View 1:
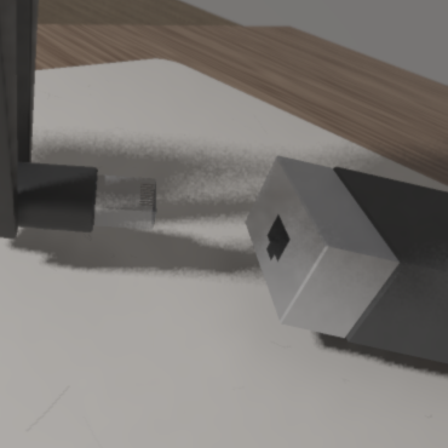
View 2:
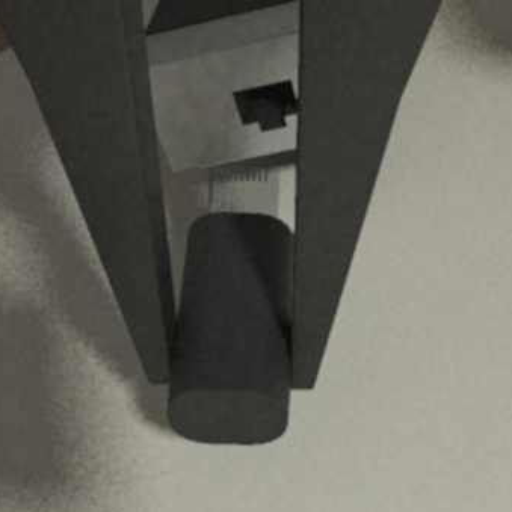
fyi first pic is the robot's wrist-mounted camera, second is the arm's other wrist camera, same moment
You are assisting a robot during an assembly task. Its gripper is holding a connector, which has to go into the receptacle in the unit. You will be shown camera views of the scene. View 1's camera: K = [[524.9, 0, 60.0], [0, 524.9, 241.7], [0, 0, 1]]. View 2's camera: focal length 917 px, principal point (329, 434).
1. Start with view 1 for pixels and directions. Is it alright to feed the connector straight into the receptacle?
Not yet. Tilt the connector's back end 9° up in the image and 5° toward the camera, pivoting on its tip. Twist it 16° counterclockwise, as seen from its back end. Shift the connector 1.4 mm down in the image. Then push it straight in.
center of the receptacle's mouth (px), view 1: (278, 237)
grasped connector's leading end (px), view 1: (154, 204)
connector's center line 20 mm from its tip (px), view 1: (75, 198)
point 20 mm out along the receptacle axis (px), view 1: (202, 220)
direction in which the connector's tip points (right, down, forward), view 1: [0.99, 0.08, -0.07]
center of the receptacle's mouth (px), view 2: (266, 102)
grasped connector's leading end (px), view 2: (246, 181)
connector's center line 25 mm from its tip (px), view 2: (238, 285)
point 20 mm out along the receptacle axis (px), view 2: (257, 151)
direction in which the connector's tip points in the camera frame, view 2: [0.00, -0.81, 0.58]
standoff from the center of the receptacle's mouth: 32.9 mm
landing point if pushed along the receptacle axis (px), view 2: (262, 96)
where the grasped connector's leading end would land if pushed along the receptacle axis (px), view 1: (279, 232)
